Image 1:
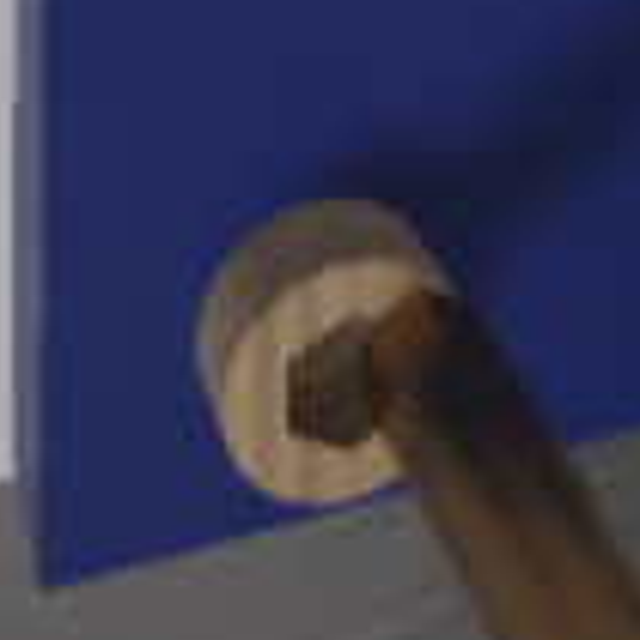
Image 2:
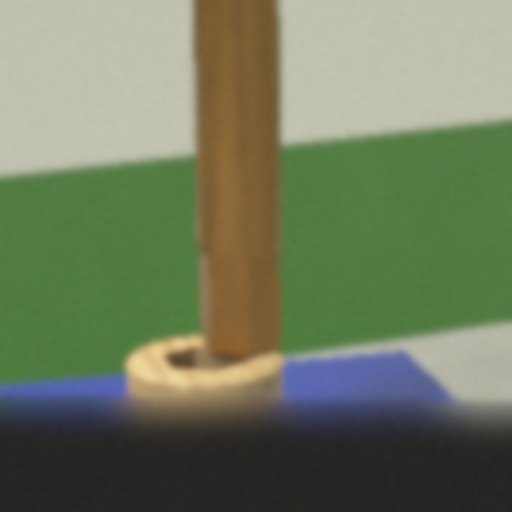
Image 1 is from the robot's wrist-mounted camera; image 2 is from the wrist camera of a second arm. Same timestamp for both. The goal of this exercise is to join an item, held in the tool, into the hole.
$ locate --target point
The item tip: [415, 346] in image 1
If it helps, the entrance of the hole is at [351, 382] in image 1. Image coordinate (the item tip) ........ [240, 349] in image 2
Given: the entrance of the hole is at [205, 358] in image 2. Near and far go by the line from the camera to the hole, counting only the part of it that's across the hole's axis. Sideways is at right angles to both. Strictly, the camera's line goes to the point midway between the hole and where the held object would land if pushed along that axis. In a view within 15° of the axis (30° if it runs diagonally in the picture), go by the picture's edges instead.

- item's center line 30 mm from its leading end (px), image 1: [552, 584]
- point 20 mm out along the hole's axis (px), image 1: [429, 537]
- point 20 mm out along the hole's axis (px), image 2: [200, 150]
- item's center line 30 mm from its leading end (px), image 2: [236, 33]
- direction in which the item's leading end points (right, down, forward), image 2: [0.01, 0.91, 0.41]
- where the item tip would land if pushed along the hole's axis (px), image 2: [240, 351]
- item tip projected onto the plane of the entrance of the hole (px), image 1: [415, 345]

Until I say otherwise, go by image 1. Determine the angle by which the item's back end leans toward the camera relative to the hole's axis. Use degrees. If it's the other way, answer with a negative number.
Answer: 0

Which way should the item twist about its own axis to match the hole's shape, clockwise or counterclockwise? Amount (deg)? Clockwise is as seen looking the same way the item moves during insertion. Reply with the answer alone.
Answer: counterclockwise, 1°
